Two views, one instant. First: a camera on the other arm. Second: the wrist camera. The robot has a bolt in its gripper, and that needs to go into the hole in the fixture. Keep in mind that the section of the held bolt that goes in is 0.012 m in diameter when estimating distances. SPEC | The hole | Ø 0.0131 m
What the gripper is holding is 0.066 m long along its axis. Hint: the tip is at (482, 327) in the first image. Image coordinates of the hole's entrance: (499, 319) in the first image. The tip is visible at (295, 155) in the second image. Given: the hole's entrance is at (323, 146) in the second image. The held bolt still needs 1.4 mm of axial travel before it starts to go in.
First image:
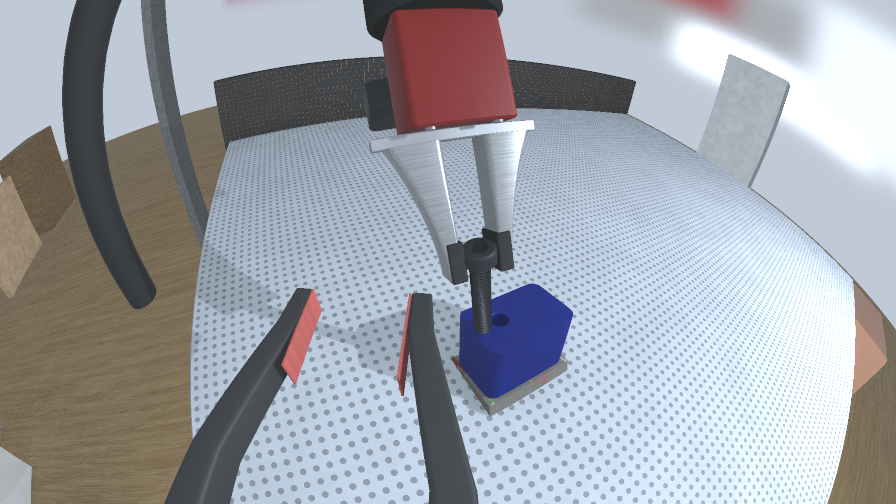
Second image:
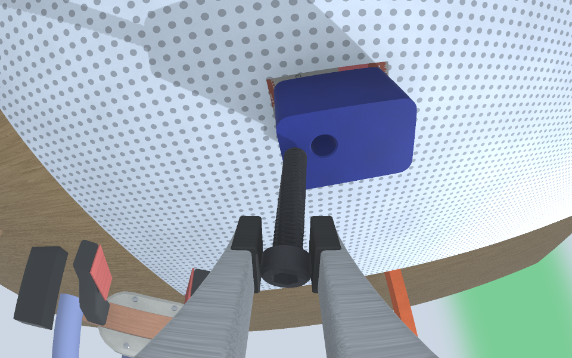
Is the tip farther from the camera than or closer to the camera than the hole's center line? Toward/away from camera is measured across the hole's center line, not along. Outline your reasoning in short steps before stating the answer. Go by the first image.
The first image: tip at (482, 327), hole at (499, 319)
The second image: tip at (295, 155), hole at (323, 146)
Let g be the gap along the axis, d the offset away from the first image's camera, and s the offset to the right in the first image
s ≈ -10.3 mm
In the first image it looks -6.6 mm out along the axis: 0.74 g + 0.67 d + 0.02 s = -6.6
In the second image it looks 0.5 mm out along the axis: 0.57 g - 0.55 d + 0.61 s = 0.5
Solving: g = 1.3 mm, d = -11.0 mm
So: closer
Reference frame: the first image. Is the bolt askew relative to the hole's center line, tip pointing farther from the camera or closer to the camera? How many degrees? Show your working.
If it were straight, the bolt would be seen about 46° from end-on
It's seen about 37° from end-on
Its rear end leans 46 - 37 = 9° closer to the camera, so its tip points farther from the camera
So: 9° farther
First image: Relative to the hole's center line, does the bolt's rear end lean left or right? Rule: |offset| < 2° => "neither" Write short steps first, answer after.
Tip at (482, 327)
50 mm back along its center line: (480, 270)
If it were straight, that would be at (487, 262)
The difference has a component of 6.3 px left
At about 1.82 px/mm, that's 6.3 / 1.82 = 3.5 mm
Its rear end leans asin(3.5 / 50) = 4° that way, so its tip points right
So: left
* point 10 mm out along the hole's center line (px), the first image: (500, 307)
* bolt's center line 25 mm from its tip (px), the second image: (292, 193)
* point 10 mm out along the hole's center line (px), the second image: (327, 157)
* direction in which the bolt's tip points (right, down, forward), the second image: [0.08, -0.71, 0.70]
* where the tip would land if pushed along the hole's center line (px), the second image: (295, 154)
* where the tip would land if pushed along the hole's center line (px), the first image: (482, 329)
